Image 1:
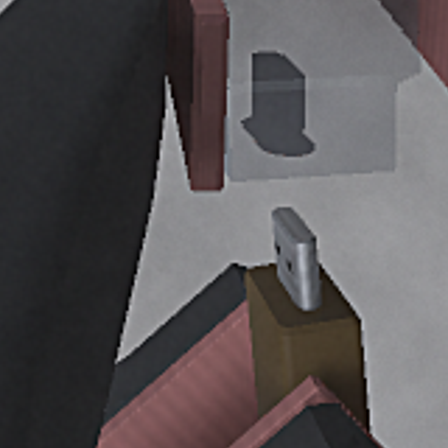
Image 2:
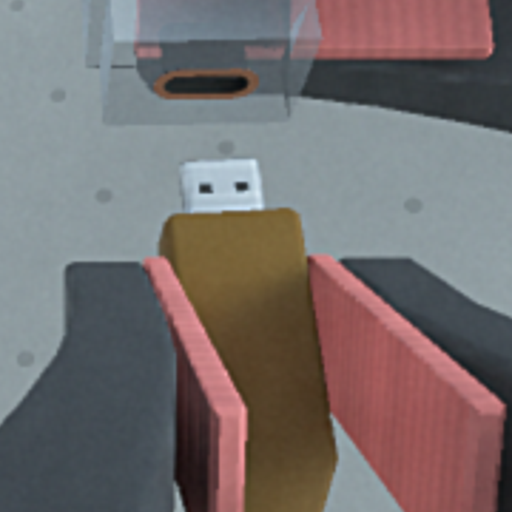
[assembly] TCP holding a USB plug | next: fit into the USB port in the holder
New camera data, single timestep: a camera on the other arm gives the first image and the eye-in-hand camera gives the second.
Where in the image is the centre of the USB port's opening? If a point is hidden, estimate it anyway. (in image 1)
(277, 134)

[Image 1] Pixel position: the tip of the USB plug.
(292, 222)

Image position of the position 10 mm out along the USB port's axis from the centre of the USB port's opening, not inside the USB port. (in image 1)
(276, 232)

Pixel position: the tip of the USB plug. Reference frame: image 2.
(218, 163)

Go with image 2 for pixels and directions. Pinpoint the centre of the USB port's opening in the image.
(206, 84)

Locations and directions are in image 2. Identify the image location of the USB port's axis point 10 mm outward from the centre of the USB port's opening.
(216, 165)

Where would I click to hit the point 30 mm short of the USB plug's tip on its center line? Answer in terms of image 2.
(255, 452)

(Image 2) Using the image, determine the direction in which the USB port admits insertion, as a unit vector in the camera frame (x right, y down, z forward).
[-0.02, -0.89, 0.45]

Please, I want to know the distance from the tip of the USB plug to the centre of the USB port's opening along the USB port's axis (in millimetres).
8.9 mm

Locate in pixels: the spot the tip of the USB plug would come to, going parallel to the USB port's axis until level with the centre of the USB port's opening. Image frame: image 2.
(209, 92)

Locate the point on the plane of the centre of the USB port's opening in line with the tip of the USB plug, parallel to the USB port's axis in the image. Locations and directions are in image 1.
(293, 135)

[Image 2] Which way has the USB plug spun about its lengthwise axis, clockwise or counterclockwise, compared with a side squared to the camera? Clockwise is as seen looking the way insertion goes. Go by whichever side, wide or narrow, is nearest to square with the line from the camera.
Clockwise

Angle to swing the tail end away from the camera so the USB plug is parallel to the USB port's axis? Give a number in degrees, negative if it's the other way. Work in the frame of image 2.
-5

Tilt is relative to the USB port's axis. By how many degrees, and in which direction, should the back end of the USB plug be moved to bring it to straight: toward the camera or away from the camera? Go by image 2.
5°, toward the camera

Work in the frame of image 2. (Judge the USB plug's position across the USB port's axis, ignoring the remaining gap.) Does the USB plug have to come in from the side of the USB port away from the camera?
Yes

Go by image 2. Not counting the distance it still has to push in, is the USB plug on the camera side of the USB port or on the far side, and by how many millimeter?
On the far side, 1.6 mm.

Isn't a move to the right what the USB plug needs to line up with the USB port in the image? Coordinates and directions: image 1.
No

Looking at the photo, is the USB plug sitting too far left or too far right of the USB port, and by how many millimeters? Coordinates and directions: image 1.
Too far right, 1.6 mm

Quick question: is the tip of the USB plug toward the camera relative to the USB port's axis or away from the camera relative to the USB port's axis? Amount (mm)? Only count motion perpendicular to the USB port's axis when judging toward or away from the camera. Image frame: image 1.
0.0 mm
